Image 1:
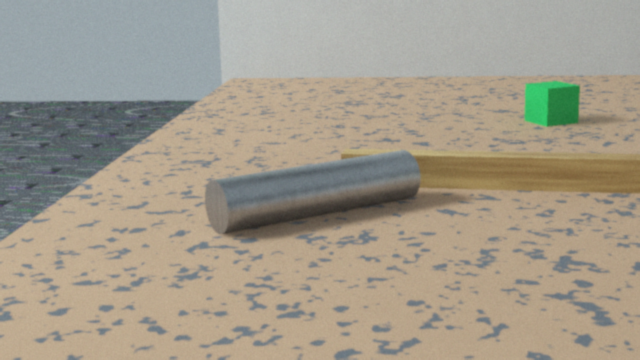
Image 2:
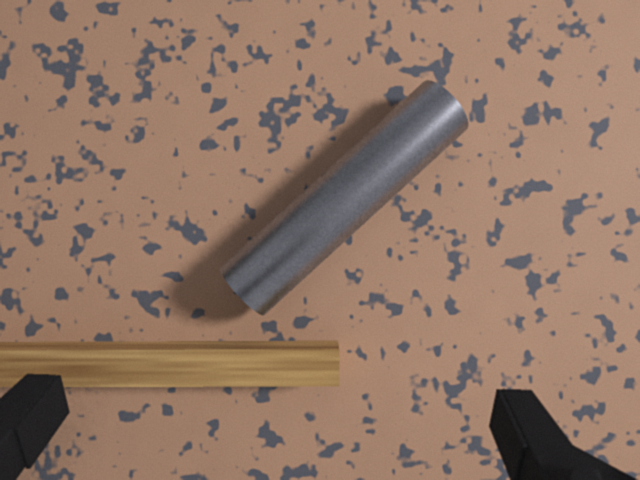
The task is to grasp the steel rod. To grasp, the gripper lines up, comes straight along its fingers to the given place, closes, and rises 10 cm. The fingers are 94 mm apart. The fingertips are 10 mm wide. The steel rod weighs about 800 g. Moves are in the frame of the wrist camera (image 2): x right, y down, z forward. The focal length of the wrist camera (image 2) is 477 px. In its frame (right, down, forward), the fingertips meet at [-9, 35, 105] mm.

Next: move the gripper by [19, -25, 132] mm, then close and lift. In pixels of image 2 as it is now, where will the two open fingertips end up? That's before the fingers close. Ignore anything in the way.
[244, 257] and [433, 263]

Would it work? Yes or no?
No

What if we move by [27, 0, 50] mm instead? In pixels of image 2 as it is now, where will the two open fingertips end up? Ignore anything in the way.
[230, 344] and [520, 353]

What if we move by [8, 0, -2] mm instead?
[97, 396] and [531, 410]

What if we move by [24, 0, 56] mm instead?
[225, 340] and [504, 349]

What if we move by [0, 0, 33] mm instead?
[126, 357] and [450, 367]

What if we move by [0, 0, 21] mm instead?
[108, 367] and [462, 379]
